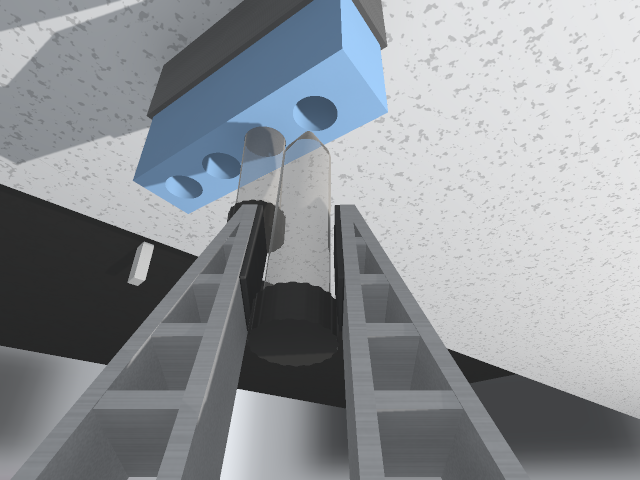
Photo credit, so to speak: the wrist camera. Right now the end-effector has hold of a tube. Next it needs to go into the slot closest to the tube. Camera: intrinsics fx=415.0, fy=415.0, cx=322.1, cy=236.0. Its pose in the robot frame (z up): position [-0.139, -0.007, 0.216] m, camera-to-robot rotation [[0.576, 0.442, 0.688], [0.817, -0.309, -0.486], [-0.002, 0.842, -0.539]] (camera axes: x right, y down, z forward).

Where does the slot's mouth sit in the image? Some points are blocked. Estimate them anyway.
[315, 114]

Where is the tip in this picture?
[308, 136]

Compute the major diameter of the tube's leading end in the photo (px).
11 px

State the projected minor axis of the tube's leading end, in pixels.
10 px

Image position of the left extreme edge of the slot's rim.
[292, 113]

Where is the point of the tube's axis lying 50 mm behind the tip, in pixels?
[301, 229]

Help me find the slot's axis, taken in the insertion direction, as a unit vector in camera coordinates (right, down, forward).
[0.00, -0.84, 0.54]

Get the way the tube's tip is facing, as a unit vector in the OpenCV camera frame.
[0.02, -0.71, 0.70]

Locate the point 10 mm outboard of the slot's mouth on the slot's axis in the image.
[314, 132]

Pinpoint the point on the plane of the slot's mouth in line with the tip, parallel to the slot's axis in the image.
[309, 114]

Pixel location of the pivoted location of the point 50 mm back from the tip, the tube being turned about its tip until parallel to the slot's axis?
[305, 250]

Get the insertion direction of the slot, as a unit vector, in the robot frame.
[0.00, 0.00, -1.00]

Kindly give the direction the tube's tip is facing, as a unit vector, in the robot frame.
[0.18, -0.10, -0.98]

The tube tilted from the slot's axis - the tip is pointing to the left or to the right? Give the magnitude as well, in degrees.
right, 1.4°

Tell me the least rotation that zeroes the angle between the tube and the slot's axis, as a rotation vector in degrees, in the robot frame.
[6, 10, 0]

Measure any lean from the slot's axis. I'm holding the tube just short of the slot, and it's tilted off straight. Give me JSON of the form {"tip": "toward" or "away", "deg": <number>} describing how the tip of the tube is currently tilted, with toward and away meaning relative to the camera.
{"tip": "away", "deg": 11.7}

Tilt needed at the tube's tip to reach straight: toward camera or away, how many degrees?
Toward, 11.7°

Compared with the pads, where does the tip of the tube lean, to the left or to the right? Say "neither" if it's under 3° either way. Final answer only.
neither

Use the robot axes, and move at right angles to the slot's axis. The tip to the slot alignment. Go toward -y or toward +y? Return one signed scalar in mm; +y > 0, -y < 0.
+1.8
